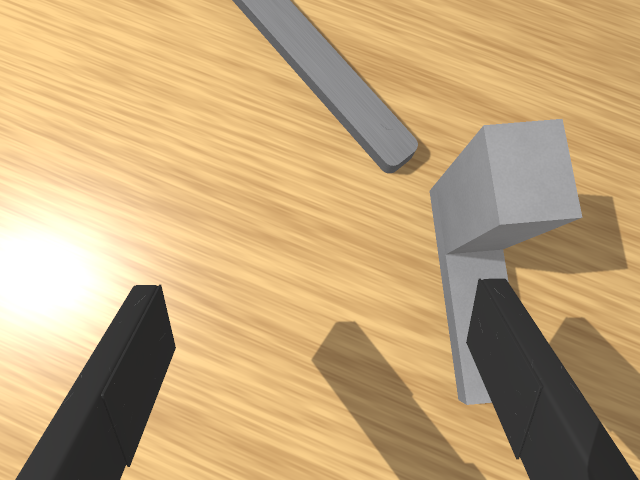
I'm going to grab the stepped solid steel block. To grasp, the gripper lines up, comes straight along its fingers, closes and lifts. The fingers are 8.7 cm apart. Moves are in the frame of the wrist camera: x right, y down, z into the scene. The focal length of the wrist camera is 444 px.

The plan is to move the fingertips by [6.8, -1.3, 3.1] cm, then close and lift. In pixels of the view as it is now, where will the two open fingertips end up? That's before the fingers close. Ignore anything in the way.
[388, 265] and [631, 261]

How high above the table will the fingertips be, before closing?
4.3 cm

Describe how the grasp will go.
A finger catches its edge, and pushes it aside.

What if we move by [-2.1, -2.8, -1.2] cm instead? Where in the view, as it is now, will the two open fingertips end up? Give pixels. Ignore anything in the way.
[72, 216] and [408, 210]

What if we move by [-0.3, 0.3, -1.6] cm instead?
[134, 342] and [482, 335]

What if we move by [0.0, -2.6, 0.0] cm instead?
[169, 227] and [471, 221]

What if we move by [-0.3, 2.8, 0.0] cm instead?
[157, 416] and [461, 410]

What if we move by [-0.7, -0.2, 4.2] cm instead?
[189, 293] and [416, 289]

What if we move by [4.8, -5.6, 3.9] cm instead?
[332, 149] and [563, 145]

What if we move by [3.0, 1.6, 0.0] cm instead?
[273, 372] and [576, 366]

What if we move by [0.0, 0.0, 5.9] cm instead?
[216, 292] and [423, 289]
